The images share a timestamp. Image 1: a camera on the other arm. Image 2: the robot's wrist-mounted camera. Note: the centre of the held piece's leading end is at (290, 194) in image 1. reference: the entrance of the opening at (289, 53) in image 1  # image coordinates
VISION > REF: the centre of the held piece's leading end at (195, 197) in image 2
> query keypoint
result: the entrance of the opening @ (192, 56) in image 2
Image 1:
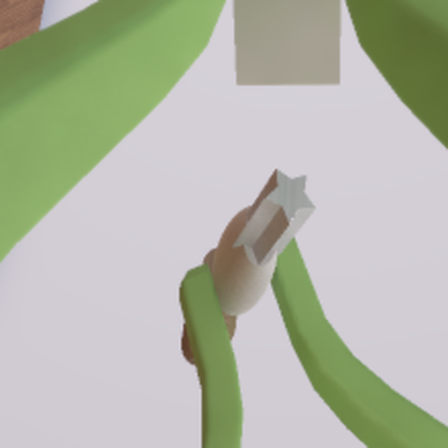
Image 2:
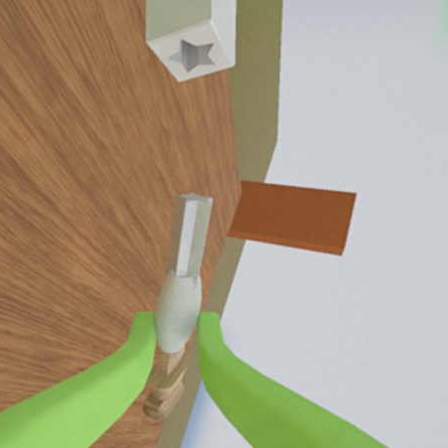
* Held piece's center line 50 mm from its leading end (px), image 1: (224, 287)
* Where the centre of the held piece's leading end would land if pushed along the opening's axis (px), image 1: (289, 43)
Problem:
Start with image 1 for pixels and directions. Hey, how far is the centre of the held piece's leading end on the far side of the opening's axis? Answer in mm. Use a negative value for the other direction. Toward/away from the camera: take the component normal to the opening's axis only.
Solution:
2.7
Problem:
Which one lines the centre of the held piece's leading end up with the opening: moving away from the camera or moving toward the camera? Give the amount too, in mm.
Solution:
Toward, 2.7 mm
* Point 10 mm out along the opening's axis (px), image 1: (289, 106)
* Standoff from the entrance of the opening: 31.1 mm
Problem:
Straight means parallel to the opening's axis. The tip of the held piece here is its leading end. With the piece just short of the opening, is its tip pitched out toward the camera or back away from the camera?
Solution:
Out toward the camera
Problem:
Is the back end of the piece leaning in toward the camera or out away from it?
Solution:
away
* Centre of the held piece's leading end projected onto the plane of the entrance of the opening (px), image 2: (197, 63)
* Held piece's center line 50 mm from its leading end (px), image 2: (171, 354)
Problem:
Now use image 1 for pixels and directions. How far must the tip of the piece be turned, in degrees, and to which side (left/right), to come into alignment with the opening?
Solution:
17 degrees, left
